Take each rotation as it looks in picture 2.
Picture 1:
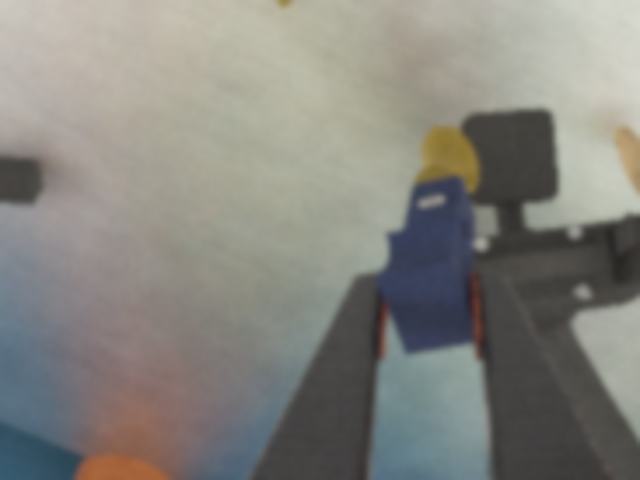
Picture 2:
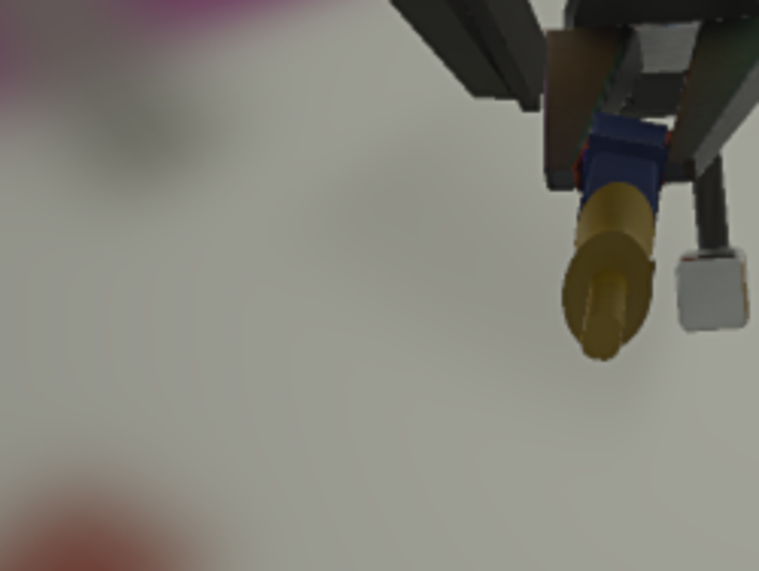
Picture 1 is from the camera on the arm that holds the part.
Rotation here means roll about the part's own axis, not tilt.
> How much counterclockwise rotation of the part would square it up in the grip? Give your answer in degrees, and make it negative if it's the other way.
16
